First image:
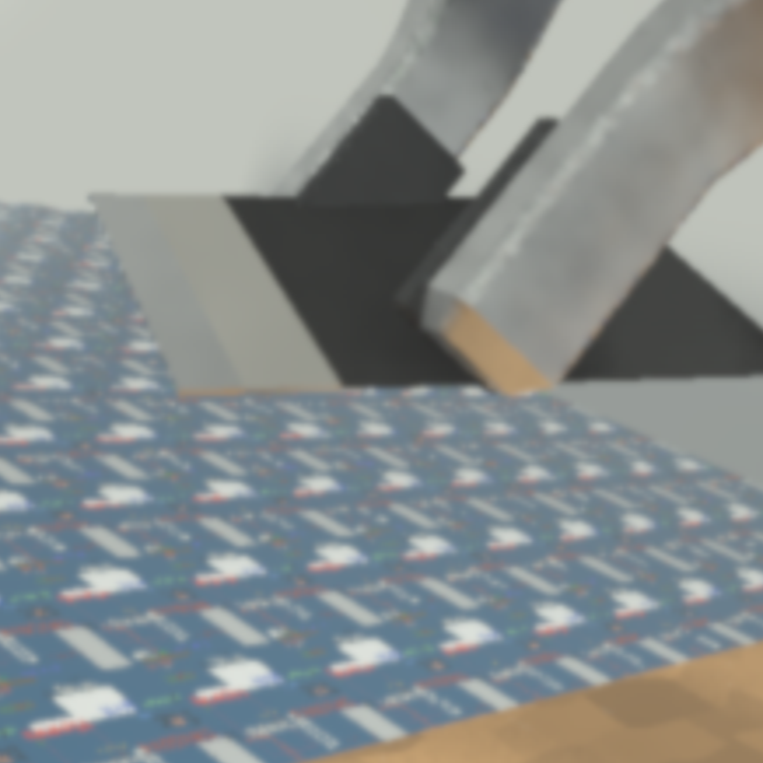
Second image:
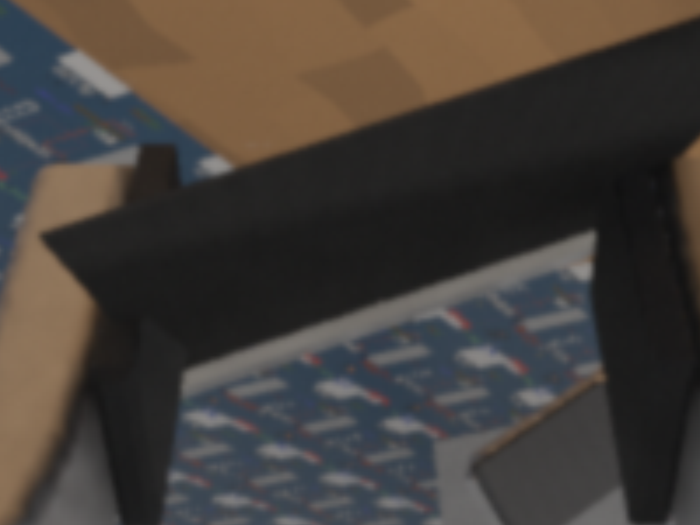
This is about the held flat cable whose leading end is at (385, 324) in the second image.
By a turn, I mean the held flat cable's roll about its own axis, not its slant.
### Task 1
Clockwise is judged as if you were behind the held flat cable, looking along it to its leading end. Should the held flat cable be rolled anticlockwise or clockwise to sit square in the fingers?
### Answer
Clockwise
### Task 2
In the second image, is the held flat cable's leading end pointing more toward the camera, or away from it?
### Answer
Away
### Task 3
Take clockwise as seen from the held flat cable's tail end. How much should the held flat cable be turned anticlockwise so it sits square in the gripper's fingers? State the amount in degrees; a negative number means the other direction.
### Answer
-19
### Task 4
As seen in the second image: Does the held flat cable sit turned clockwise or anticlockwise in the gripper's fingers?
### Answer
Anticlockwise
